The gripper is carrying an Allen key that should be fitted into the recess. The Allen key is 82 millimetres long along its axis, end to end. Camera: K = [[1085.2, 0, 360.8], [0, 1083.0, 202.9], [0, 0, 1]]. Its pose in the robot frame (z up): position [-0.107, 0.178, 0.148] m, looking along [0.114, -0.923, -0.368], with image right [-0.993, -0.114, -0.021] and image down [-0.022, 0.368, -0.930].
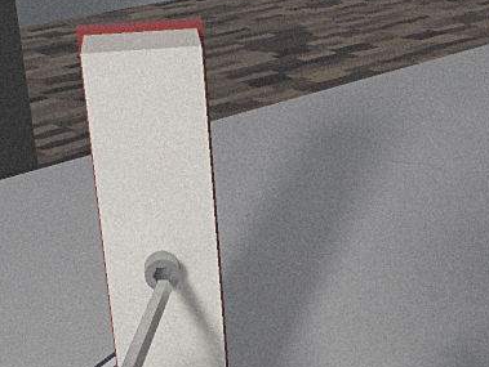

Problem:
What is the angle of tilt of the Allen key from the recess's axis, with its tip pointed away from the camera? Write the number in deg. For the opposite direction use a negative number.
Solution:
1
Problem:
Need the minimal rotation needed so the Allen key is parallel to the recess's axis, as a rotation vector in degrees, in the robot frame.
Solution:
[-1, 0, 11]
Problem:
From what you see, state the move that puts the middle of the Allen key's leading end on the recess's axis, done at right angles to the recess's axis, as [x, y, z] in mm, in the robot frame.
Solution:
[0.1, 0.0, 0.0]
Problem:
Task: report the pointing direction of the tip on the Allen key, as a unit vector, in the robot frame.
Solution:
[0.11, -0.99, -0.02]
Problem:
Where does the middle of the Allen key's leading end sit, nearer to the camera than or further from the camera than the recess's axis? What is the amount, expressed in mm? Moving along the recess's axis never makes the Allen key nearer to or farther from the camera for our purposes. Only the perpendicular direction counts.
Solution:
0.0 mm
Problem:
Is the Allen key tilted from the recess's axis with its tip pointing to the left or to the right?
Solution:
Right
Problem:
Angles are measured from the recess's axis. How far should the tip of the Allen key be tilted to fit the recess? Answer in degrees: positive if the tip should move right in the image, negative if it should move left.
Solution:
-11°
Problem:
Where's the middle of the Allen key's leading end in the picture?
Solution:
(164, 286)
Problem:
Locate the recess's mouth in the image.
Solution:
(162, 275)
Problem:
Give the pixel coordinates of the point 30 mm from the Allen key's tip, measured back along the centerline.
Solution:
(135, 358)
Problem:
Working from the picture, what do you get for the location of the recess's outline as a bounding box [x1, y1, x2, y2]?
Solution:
[153, 267, 171, 283]
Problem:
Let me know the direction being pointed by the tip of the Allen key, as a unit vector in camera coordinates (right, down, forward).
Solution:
[0.00, -0.35, 0.94]
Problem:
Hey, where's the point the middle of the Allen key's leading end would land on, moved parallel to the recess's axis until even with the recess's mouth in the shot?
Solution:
(163, 275)
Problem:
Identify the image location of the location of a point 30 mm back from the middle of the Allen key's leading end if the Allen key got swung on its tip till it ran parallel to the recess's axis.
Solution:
(169, 359)
